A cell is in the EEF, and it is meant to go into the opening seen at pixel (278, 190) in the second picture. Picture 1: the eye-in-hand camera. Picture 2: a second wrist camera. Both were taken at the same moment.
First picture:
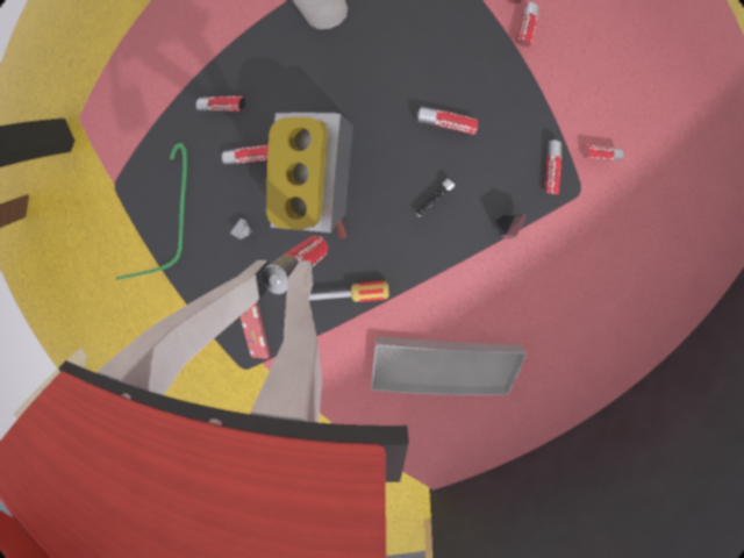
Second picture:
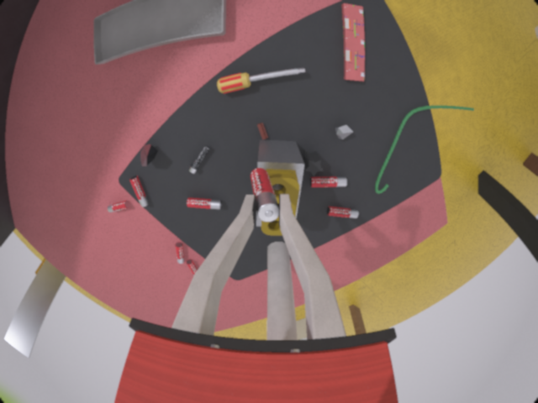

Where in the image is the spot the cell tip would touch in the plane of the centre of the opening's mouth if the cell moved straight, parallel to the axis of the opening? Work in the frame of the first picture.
(320, 242)
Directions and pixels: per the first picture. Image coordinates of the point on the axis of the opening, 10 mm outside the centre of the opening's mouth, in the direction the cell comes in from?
(291, 210)
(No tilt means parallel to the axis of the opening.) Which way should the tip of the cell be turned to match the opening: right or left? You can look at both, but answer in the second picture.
Right
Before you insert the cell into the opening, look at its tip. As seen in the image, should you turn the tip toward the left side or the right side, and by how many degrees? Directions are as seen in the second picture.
The right side, 8.6 degrees
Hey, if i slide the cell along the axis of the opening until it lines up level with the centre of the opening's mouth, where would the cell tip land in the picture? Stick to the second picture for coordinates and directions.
(259, 170)
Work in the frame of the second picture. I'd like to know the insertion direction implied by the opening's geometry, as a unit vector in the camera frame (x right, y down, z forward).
[-0.01, -0.58, 0.82]
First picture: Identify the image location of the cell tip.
(316, 247)
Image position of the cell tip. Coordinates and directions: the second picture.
(259, 175)
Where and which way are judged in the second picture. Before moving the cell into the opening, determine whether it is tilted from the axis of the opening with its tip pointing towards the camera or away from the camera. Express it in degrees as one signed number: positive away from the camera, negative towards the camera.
0.0
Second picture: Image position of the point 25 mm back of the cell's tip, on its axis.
(262, 187)
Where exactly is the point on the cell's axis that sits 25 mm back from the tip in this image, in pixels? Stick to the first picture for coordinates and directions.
(303, 257)
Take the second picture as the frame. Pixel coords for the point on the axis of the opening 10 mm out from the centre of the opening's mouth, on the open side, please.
(278, 195)
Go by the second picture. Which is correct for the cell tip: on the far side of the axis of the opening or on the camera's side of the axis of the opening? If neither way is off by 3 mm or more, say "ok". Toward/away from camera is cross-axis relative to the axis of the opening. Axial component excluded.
camera's side
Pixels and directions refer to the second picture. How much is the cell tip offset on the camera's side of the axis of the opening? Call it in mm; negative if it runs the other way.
28.0
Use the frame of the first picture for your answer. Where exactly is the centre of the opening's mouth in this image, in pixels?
(295, 208)
